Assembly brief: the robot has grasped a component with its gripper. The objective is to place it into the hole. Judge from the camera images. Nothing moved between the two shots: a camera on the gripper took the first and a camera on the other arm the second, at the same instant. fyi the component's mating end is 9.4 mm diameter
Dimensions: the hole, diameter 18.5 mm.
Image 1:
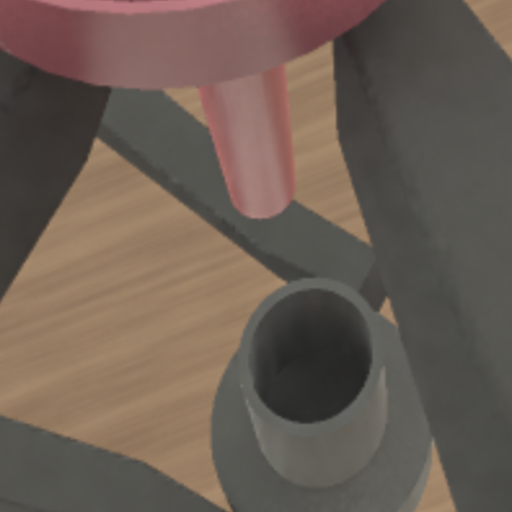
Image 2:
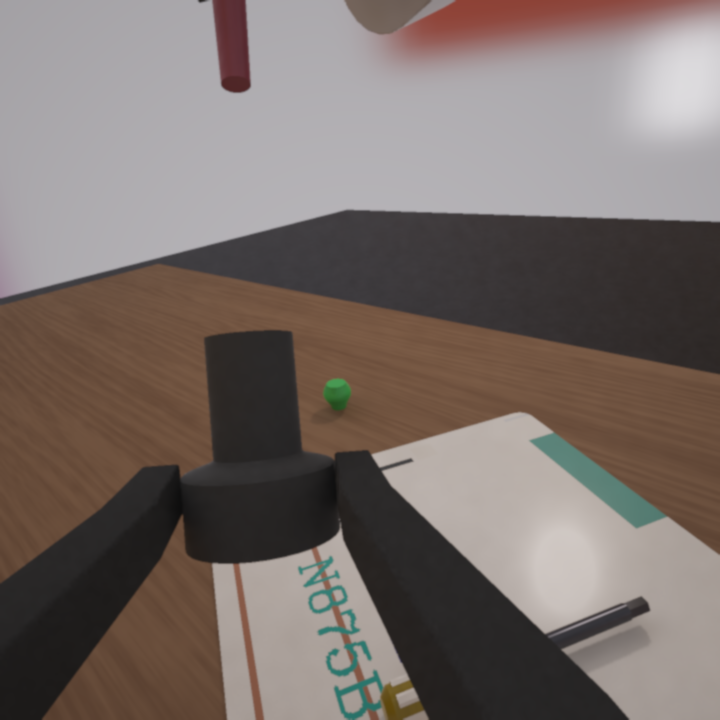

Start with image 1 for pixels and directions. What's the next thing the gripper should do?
It's lined up and straight, so guide it straight in.
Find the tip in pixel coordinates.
[262, 185]
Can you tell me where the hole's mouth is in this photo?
[310, 353]
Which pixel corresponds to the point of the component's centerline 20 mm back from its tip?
[247, 104]
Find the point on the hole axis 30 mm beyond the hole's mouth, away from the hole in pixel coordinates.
[297, 281]
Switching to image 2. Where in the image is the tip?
[236, 84]
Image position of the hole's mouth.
[248, 335]
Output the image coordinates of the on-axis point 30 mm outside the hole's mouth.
[239, 217]
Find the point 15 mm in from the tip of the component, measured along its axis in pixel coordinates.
[231, 27]
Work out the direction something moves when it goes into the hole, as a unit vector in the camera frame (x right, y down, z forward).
[0.09, 0.99, -0.04]
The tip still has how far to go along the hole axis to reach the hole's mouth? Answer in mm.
64.1 mm
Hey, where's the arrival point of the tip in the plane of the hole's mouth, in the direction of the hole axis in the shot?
[256, 334]
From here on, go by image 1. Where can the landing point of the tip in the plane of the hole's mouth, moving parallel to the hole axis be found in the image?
[299, 363]
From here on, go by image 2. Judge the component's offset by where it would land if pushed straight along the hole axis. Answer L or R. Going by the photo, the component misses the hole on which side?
R
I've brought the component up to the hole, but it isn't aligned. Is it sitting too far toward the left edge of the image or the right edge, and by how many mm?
The right edge, 1.8 mm
